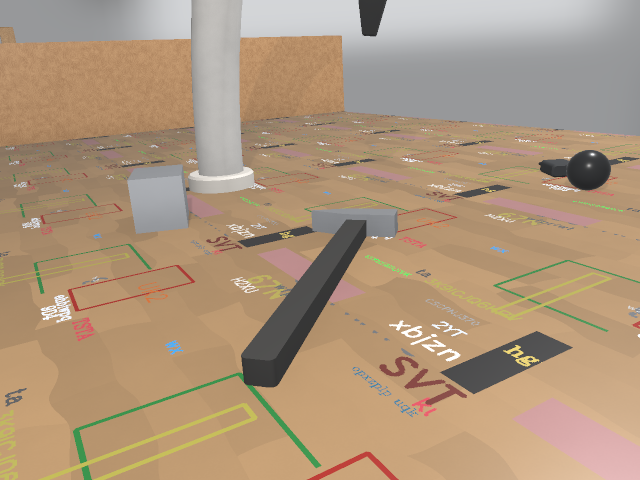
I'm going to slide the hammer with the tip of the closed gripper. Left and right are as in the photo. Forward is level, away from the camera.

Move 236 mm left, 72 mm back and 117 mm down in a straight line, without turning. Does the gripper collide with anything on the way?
No
